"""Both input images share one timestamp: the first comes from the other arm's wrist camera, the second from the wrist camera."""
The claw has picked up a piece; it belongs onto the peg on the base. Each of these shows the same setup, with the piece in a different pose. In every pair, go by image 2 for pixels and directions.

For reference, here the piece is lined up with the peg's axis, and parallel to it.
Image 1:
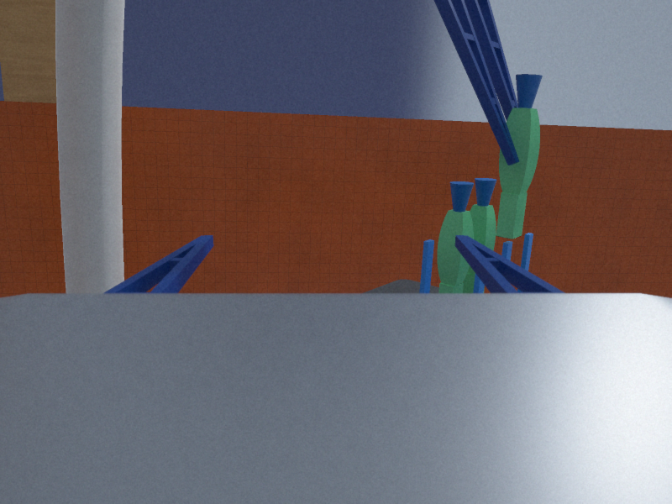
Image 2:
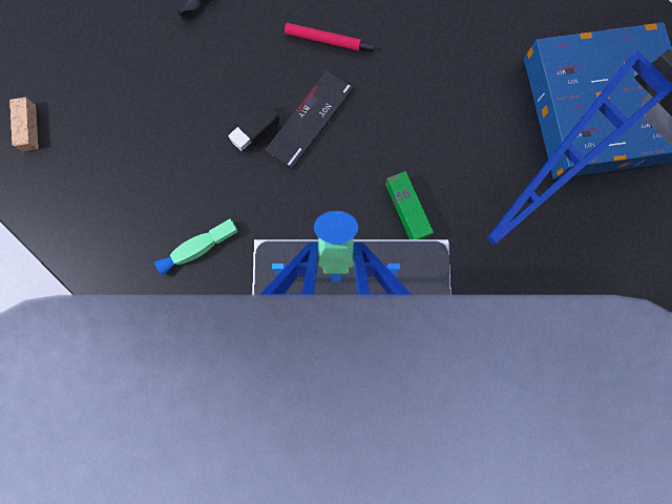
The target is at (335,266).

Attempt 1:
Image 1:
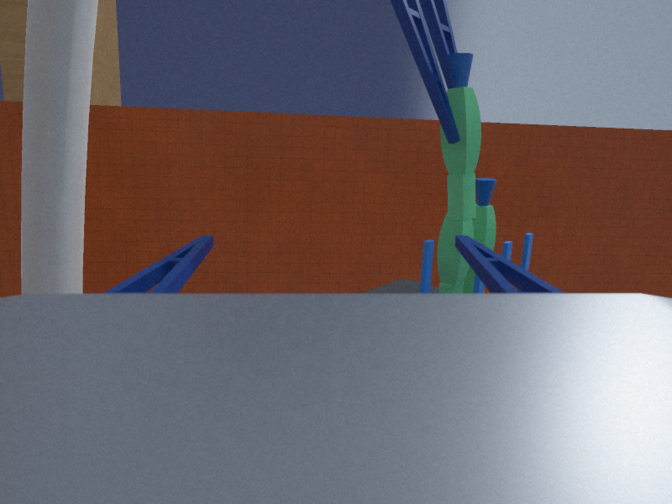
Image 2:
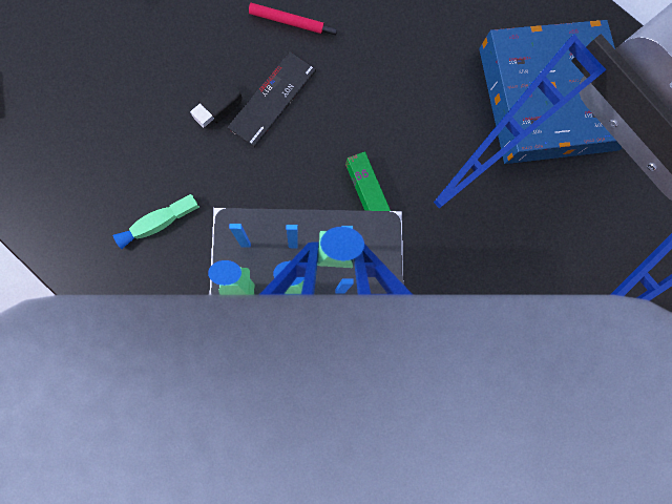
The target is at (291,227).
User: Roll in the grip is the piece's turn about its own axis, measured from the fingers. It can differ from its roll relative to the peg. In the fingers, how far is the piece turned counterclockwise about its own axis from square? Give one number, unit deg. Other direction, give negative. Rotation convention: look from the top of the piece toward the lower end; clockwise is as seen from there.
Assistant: -4
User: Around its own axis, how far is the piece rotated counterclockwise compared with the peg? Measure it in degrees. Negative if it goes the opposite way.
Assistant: -3
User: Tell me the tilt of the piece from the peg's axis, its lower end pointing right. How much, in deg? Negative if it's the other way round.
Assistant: 1
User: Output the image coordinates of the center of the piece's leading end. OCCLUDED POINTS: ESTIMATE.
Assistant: (330,254)
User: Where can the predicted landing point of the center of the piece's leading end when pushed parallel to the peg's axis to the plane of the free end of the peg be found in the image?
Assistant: (329,258)
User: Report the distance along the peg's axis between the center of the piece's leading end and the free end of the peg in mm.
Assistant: 11.1 mm
